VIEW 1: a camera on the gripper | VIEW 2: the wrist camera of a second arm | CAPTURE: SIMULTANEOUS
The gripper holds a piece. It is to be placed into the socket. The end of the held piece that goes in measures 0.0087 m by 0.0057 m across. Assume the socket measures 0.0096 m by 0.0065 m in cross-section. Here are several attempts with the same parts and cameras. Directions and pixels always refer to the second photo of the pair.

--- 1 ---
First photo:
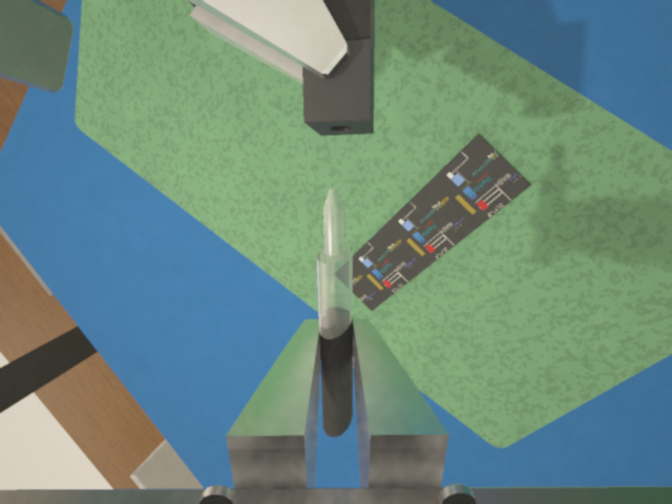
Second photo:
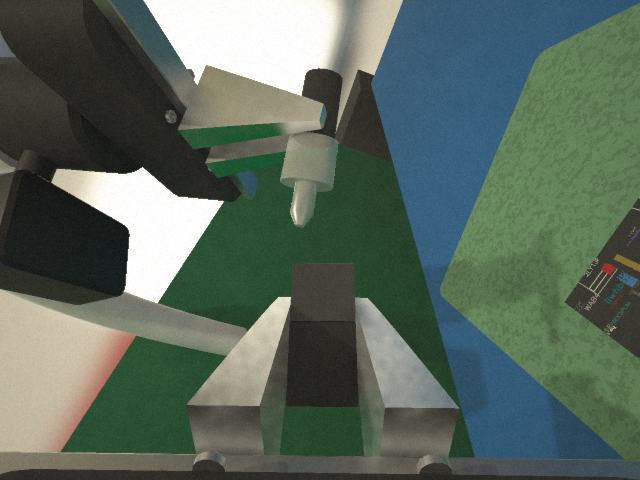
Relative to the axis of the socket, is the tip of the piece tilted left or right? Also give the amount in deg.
left, 7°
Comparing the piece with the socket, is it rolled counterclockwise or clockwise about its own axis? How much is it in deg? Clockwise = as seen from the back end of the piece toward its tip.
counterclockwise, 4°
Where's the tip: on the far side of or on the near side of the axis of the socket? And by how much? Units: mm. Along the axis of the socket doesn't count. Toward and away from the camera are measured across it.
near side, 0.7 mm
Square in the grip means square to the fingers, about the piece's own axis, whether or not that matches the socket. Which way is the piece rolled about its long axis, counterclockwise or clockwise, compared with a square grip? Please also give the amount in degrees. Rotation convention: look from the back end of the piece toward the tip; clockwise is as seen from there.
counterclockwise, 13°
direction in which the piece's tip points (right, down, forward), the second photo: [-0.12, 0.92, -0.37]
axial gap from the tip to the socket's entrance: 16.7 mm

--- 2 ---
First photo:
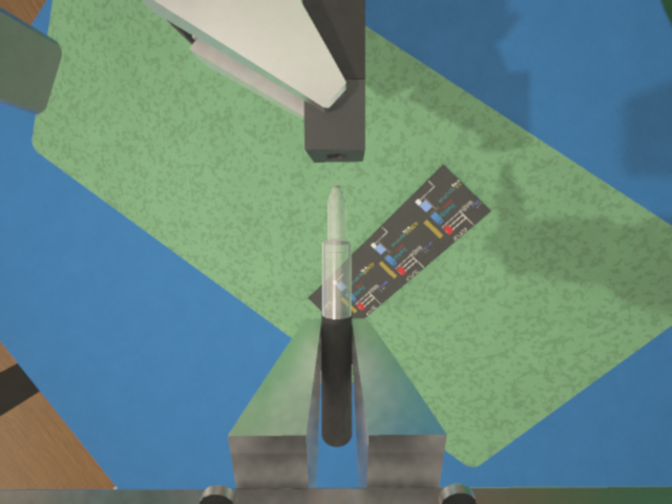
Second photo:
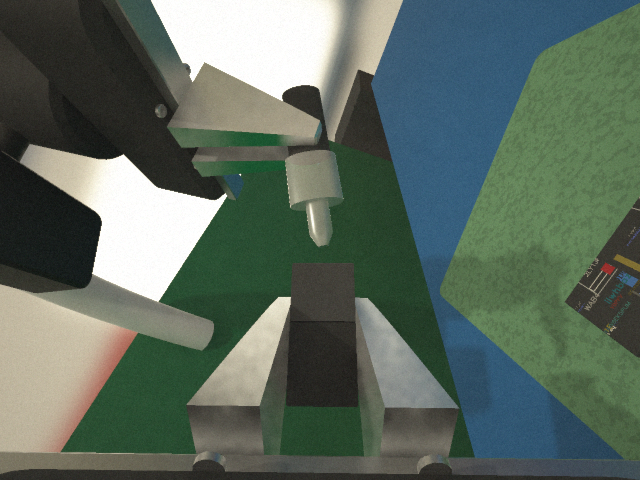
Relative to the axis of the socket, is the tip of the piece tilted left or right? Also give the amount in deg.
right, 8°
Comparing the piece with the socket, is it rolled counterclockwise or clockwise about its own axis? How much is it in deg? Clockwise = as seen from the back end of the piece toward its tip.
clockwise, 3°
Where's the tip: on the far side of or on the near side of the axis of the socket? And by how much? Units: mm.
0.0 mm
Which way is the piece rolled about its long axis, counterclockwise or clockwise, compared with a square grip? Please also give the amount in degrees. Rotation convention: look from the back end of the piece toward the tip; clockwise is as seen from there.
0°
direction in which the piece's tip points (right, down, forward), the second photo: [0.13, 0.91, -0.38]
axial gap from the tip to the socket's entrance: 9.0 mm
